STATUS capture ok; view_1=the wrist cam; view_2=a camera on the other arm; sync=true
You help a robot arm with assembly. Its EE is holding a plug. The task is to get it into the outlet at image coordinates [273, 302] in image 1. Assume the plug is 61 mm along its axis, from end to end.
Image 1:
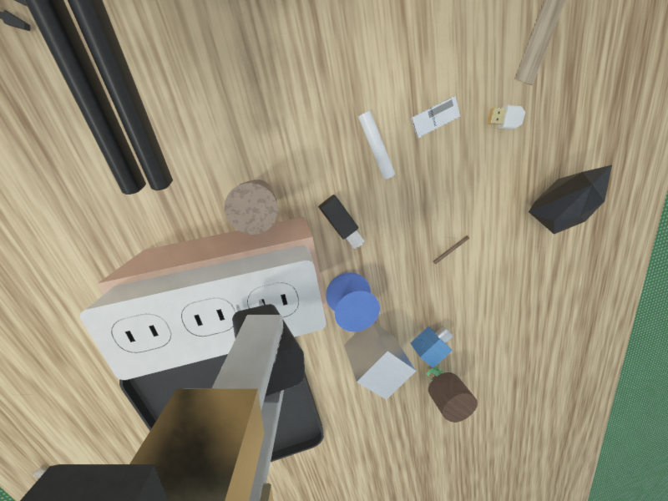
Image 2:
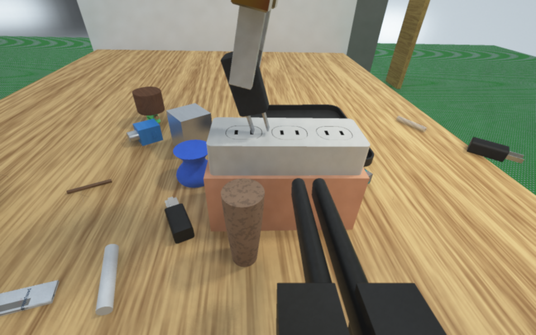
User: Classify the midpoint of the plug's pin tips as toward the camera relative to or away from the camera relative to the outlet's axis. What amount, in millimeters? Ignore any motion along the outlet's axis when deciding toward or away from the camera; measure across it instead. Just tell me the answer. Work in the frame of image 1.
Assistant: 2.5 mm away
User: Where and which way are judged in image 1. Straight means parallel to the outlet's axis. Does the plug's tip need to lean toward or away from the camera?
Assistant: It needs to lean toward the camera.
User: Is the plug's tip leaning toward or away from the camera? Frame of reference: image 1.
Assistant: It's leaning away from the camera.
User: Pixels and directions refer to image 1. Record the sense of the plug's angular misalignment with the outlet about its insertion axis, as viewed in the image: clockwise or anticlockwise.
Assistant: clockwise
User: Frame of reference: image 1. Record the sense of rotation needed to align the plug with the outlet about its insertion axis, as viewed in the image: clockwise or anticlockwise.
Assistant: anticlockwise
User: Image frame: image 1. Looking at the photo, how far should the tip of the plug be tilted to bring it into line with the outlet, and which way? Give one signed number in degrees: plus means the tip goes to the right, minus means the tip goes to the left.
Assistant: 15°
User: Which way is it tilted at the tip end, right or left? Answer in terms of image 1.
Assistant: left
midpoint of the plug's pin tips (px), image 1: [249, 306]
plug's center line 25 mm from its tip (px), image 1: [258, 328]
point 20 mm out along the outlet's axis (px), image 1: [273, 321]
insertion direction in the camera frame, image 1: [-0.18, -0.34, 0.92]
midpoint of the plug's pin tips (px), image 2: [260, 130]
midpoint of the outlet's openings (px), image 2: [244, 132]
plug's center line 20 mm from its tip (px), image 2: [254, 108]
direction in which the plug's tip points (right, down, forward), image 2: [0.24, 0.77, 0.59]
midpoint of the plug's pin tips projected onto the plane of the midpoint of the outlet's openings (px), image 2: [260, 133]
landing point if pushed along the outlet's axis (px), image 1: [249, 304]
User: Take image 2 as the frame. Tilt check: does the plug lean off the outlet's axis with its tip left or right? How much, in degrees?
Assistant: 16° right
